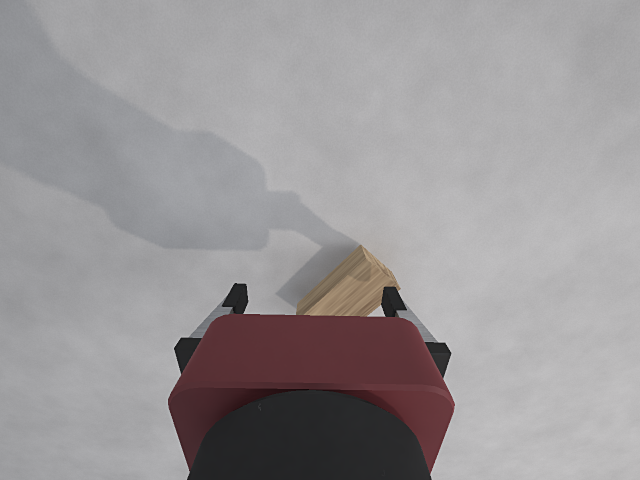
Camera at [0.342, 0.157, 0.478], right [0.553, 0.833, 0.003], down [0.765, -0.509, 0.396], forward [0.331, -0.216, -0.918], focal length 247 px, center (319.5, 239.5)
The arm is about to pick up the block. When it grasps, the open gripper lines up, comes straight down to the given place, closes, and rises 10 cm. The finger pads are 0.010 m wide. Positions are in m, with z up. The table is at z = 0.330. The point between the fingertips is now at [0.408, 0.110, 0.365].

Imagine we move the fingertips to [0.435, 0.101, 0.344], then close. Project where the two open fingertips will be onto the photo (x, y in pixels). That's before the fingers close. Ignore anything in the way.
[270, 308] and [380, 310]

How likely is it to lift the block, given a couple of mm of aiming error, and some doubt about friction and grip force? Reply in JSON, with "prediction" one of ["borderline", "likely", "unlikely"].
{"prediction": "likely"}

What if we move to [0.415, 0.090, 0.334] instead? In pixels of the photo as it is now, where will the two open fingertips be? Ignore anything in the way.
[244, 286] and [351, 288]
